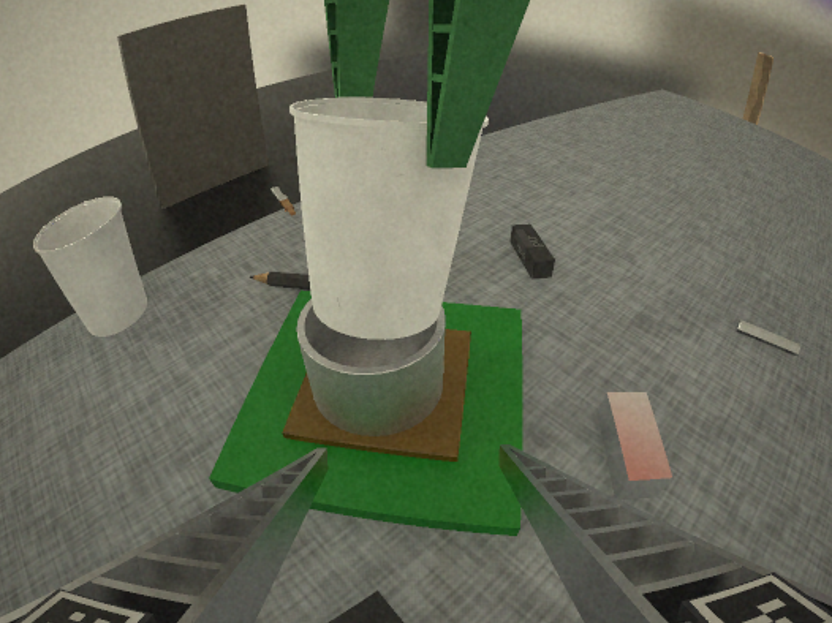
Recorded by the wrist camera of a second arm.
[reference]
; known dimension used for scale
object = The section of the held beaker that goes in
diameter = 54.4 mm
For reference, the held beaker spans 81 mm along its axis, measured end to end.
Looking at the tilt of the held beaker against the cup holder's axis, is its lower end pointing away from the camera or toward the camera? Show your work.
If it were straight, the held beaker would be seen about 51° from end-on
It's seen about 59° from end-on
Its top leans 59 - 51 = 8° away from the camera, so its lower end points toward the camera
So: Toward

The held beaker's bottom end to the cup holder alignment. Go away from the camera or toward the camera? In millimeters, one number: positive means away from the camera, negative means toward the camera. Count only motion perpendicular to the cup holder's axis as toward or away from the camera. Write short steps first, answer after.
Lower end at (376, 302), cup holder at (370, 318)
Gap along the axis ≈ 11.9 mm
Pushed straight in, it lands at (378, 323)
Its miss has a component of 6.0 px toward the camera
Scale that way ≈ 1.48 px/mm
Offset = 6.0 / 1.48 = 4.1 mm
So: 4.1

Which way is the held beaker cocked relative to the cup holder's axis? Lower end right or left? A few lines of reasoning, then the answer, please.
Lower end at (376, 302)
50 mm back along its center line: (383, 189)
If it were straight, that would be at (367, 196)
The difference has a component of 16.5 px right
At about 2.7 px/mm, that's 16.5 / 2.7 = 6.1 mm
Its top leans asin(6.1 / 50) = 7° that way, so its lower end points left
So: Left

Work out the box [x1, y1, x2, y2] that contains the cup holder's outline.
[304, 278, 437, 367]

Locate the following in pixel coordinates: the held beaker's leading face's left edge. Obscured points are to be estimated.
(312, 302)

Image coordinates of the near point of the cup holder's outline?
(374, 367)

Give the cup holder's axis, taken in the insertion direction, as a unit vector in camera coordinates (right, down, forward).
[0.01, 0.73, 0.68]

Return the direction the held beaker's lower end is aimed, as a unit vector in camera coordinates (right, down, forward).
[-0.09, 0.83, 0.55]
